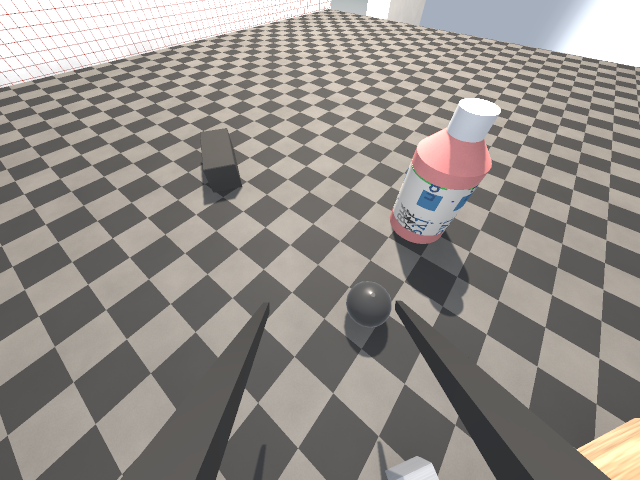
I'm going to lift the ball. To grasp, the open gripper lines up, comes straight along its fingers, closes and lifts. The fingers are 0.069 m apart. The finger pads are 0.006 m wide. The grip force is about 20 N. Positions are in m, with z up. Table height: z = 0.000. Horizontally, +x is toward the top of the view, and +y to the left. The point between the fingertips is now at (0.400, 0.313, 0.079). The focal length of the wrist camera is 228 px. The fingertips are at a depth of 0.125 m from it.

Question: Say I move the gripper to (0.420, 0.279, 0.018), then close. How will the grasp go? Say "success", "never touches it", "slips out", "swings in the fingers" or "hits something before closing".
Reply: success

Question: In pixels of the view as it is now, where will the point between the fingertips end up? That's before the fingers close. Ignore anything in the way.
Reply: (368, 308)
